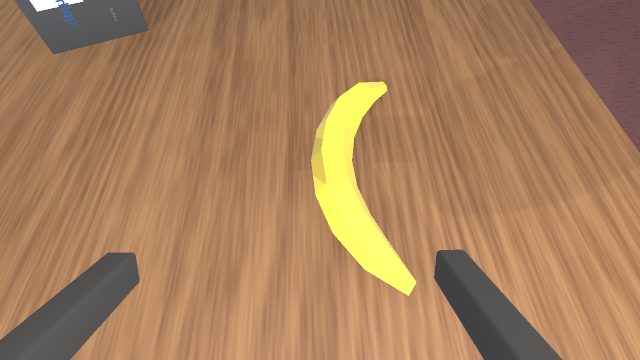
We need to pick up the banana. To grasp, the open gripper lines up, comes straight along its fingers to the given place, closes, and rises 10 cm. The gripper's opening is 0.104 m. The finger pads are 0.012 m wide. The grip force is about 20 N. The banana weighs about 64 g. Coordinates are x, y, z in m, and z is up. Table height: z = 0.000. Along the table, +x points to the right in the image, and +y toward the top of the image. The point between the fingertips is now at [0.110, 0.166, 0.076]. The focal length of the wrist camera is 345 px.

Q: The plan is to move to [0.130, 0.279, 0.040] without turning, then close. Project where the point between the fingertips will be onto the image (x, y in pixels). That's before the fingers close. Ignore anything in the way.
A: [333, 111]

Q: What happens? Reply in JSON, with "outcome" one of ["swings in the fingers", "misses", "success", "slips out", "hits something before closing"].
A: {"outcome": "misses"}

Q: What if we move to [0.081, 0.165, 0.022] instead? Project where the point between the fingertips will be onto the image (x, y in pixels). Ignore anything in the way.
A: [234, 306]

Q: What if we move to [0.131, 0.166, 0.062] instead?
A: [344, 278]

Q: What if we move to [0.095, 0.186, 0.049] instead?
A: [261, 243]

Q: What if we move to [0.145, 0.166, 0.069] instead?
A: [384, 272]

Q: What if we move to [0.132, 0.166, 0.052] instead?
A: [346, 286]

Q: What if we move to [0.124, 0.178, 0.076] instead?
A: [326, 234]

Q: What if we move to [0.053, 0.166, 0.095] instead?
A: [96, 242]
